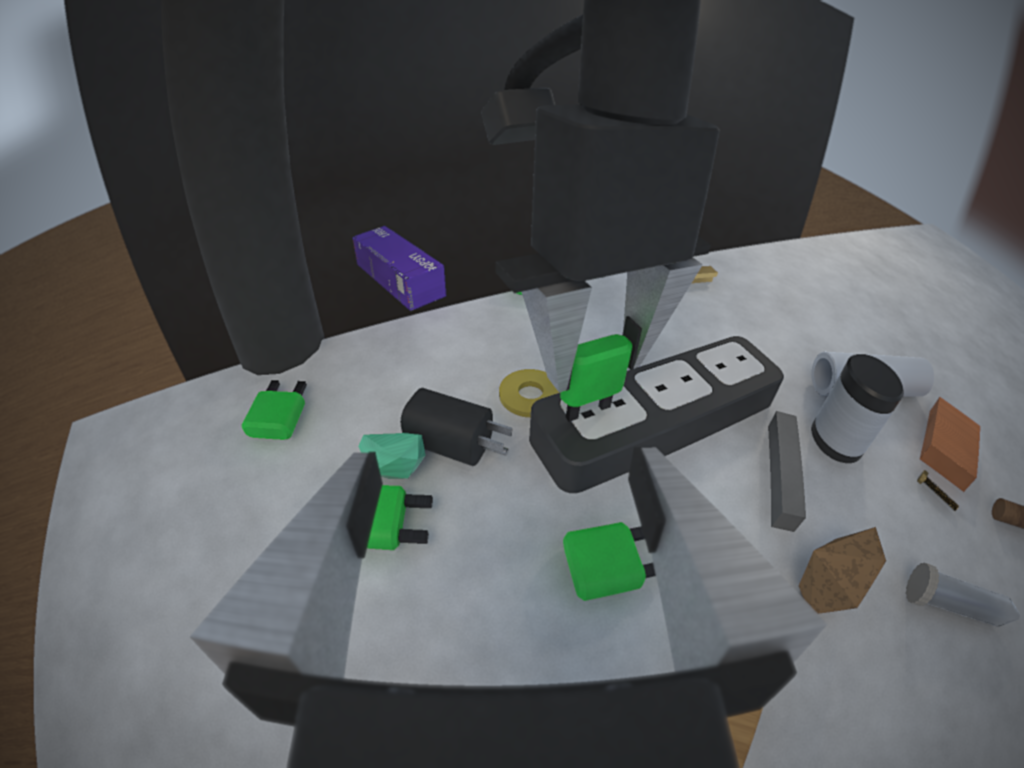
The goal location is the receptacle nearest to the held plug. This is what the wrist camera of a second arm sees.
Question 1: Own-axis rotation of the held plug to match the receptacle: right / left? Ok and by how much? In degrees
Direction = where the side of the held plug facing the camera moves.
0°

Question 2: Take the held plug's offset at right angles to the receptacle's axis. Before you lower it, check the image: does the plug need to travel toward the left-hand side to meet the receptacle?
No

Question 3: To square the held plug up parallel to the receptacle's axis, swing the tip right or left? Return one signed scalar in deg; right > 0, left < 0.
0

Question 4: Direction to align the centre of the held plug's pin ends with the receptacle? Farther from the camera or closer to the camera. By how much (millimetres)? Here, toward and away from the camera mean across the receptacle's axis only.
8 mm farther

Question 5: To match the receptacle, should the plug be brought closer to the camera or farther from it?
Farther

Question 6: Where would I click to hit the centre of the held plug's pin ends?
(588, 412)

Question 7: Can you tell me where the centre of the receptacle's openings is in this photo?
(603, 408)

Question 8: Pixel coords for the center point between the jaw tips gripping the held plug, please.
(594, 373)

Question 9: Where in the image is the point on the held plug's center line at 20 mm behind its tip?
(592, 387)

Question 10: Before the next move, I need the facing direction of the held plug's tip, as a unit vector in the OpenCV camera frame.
[-0.02, 0.72, 0.69]

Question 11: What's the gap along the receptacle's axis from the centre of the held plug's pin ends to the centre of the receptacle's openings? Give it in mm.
2 mm

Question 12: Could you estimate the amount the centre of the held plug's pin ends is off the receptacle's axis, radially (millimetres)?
11
